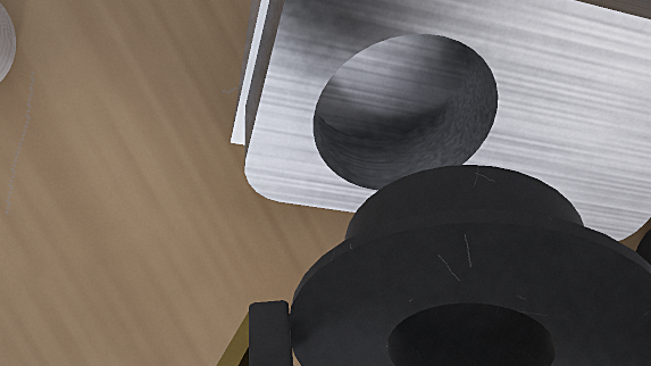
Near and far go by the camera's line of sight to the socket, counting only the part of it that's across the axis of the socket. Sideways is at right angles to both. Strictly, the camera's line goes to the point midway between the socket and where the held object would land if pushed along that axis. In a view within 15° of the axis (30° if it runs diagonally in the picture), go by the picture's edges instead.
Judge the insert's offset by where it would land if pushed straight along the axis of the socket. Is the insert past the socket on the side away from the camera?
Yes

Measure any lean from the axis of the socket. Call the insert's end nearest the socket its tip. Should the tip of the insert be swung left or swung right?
It should be swung left.

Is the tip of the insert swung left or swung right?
It's swung right.

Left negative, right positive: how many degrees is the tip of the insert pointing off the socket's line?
12°
